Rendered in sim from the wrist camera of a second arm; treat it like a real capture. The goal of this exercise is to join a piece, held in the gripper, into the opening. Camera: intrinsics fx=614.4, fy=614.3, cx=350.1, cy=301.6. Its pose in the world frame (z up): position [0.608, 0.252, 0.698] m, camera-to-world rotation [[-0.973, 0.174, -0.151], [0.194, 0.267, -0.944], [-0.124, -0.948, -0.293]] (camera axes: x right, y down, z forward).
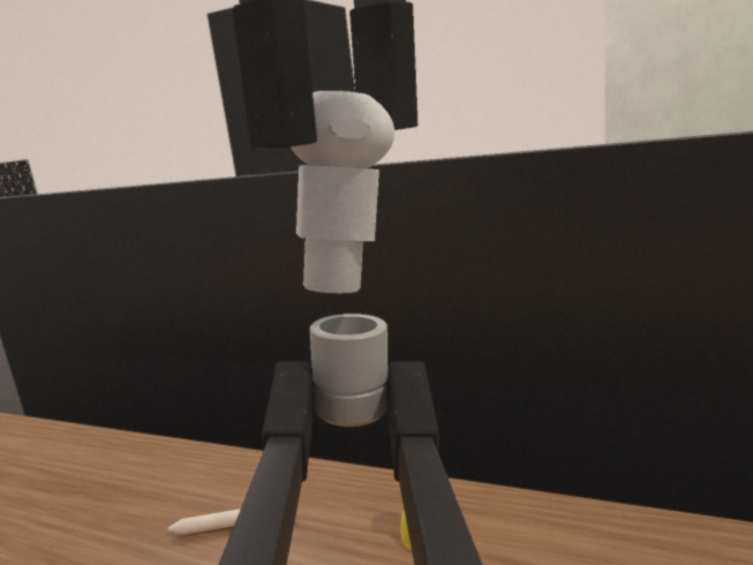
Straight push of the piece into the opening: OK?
No. Tilt the piece's rear end 5 degrees left and 5 degrees towards the camera, pivoting on its tip. Move the piece 4 mm right and 4 mm towards the camera. Then slide it straight in.
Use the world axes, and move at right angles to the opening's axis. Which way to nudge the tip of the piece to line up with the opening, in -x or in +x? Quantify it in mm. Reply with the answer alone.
3 mm -x
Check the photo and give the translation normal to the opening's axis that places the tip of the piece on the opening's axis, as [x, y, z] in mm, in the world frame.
[-3.1, 4.5, -0.3]
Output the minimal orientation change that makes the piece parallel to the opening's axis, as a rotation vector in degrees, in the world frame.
[-4, 6, 0]
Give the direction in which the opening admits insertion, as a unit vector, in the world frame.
[0.09, 0.00, -1.00]
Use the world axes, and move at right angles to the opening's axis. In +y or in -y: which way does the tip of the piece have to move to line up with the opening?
+y
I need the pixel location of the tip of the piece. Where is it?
(331, 288)
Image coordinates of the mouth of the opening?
(348, 325)
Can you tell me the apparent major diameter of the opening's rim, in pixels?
58
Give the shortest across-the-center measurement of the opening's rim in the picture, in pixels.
18
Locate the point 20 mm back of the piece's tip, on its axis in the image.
(335, 209)
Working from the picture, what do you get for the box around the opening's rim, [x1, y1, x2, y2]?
[319, 316, 377, 334]
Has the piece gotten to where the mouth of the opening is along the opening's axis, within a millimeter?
No
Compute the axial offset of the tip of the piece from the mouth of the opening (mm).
9
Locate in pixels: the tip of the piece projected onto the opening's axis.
(347, 291)
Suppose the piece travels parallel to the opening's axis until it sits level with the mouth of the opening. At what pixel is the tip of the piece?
(333, 321)
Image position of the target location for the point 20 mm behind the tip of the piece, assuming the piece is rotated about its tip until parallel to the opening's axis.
(328, 209)
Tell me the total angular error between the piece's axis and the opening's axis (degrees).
8
